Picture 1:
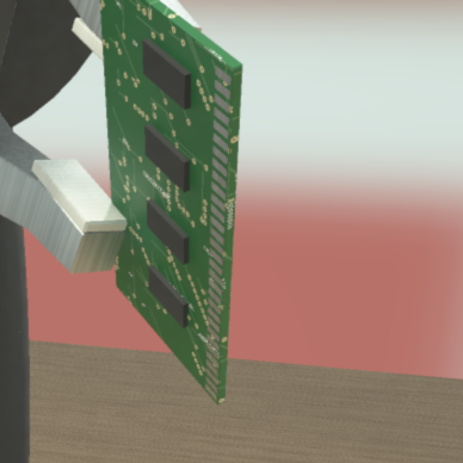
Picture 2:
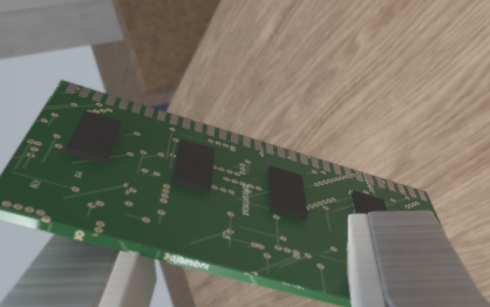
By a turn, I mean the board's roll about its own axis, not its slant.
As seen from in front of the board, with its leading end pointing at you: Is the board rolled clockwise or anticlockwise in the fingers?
Anticlockwise
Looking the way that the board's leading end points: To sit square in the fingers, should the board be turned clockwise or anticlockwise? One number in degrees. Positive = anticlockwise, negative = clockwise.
22
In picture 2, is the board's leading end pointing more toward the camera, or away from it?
Away
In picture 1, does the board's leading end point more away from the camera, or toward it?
Toward
